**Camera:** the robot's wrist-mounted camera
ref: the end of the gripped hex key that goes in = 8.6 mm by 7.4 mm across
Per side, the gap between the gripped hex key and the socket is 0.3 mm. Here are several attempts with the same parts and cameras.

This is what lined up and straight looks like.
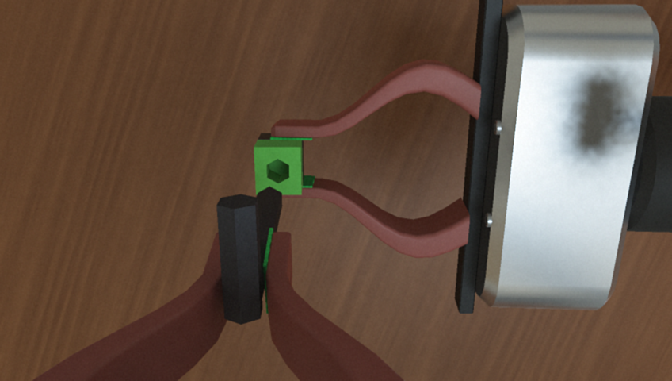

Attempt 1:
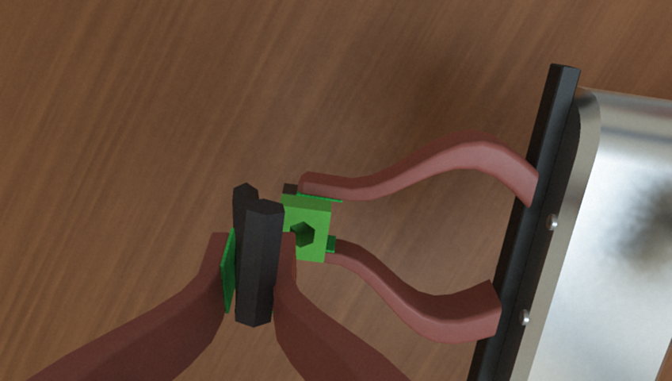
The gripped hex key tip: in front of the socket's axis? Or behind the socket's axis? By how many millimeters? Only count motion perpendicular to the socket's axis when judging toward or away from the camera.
In front, 9.7 mm

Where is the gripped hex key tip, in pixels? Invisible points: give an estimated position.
x=244, y=194

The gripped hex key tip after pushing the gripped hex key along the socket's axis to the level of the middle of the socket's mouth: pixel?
x=246, y=192

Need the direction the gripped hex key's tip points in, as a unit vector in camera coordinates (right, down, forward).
[-0.18, -0.35, 0.92]

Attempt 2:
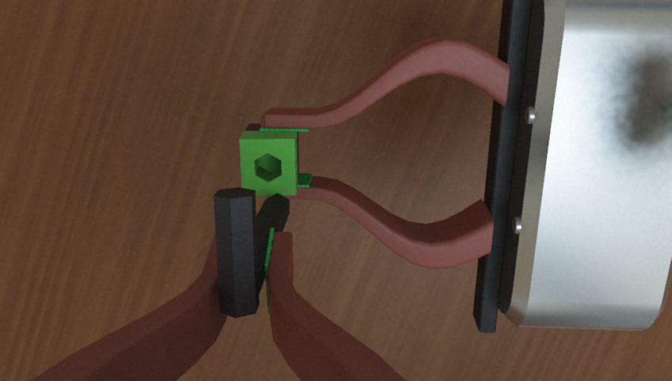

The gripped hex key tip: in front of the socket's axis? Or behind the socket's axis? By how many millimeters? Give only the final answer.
Behind, 10.8 mm

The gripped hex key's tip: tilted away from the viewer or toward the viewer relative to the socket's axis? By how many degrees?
Away, 2 deg

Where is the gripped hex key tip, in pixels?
x=277, y=205

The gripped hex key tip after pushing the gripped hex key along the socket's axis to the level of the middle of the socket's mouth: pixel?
x=278, y=205

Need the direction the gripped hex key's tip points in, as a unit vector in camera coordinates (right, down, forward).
[0.04, -0.26, 0.96]

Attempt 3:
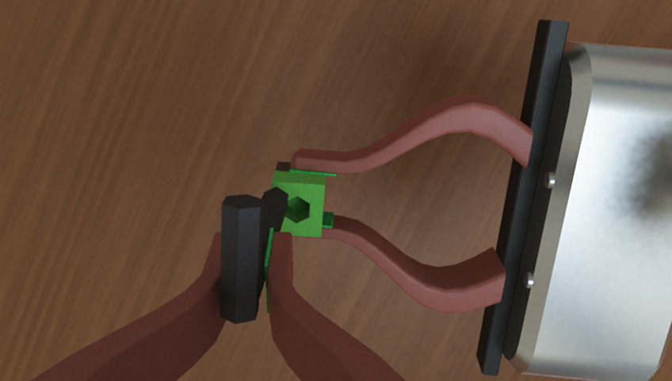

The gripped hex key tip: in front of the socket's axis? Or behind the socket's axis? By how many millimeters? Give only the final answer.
In front, 3.4 mm

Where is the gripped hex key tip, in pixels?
x=276, y=199

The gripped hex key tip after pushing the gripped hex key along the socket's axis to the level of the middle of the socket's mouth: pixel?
x=277, y=195

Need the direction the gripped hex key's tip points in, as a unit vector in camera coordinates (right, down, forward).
[0.03, -0.32, 0.95]

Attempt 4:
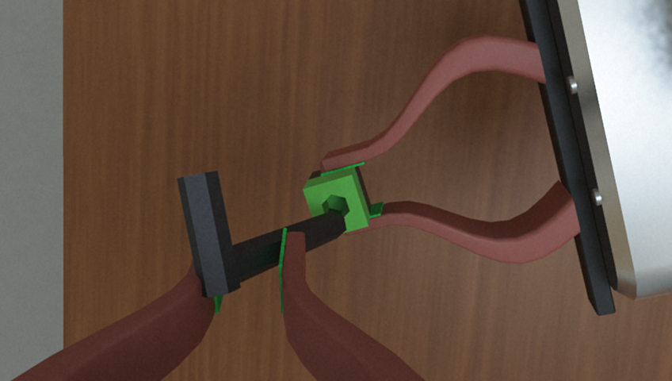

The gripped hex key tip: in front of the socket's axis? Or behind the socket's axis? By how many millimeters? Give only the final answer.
Behind, 2.0 mm

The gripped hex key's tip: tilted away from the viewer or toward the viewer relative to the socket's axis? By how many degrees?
Away, 2 deg

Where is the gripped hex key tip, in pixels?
x=335, y=224

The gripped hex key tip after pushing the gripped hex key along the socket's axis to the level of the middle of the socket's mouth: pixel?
x=338, y=214

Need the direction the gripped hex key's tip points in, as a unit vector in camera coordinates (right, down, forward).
[0.43, -0.11, 0.90]

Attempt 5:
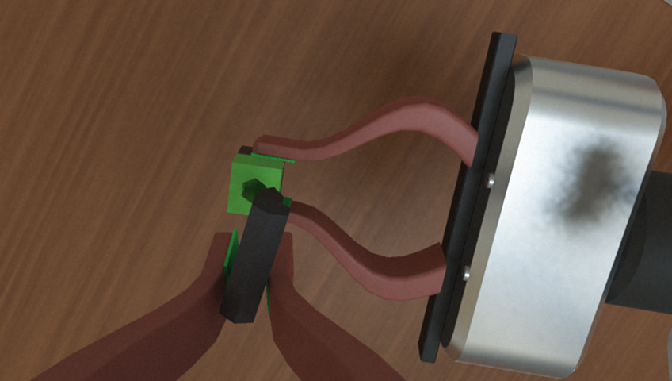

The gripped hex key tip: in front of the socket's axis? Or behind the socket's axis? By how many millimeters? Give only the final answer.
In front, 4.9 mm

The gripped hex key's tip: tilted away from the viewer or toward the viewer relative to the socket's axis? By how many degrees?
0 deg

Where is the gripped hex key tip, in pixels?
x=270, y=198

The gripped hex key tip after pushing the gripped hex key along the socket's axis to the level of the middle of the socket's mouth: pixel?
x=274, y=183

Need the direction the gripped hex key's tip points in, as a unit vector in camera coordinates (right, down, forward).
[-0.01, -0.32, 0.95]

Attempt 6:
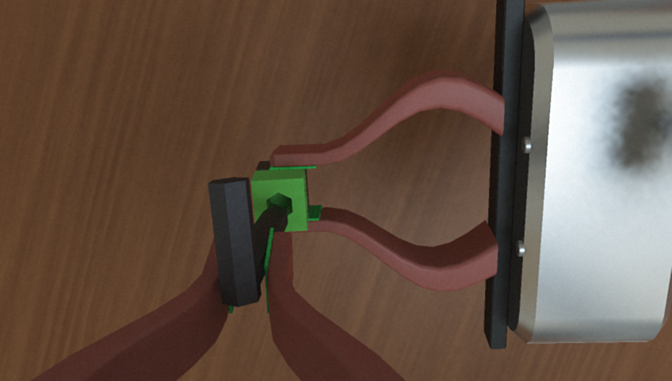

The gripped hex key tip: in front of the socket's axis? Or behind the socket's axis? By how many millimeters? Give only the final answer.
Behind, 1.7 mm

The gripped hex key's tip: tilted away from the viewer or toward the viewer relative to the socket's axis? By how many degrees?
Away, 8 deg

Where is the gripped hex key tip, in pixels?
x=275, y=216

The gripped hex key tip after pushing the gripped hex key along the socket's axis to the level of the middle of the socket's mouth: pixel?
x=277, y=210

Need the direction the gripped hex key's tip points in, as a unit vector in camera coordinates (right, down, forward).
[0.03, -0.17, 0.99]

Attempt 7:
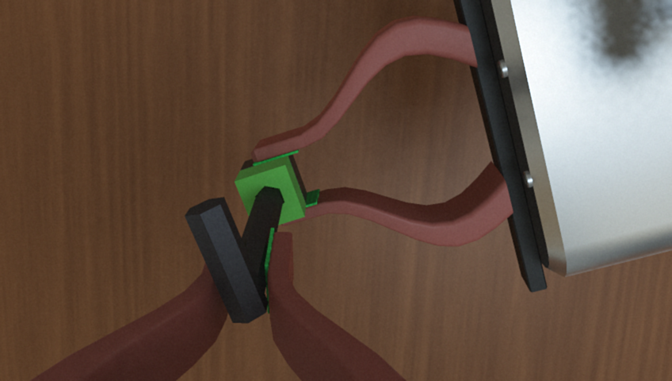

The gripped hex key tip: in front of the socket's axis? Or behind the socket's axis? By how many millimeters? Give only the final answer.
In front, 0.2 mm

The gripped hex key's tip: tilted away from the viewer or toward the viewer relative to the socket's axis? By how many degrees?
0 deg

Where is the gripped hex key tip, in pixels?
x=269, y=198

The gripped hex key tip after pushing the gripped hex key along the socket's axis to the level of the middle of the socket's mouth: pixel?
x=269, y=198

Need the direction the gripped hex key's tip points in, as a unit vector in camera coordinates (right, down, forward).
[-0.01, -0.32, 0.95]
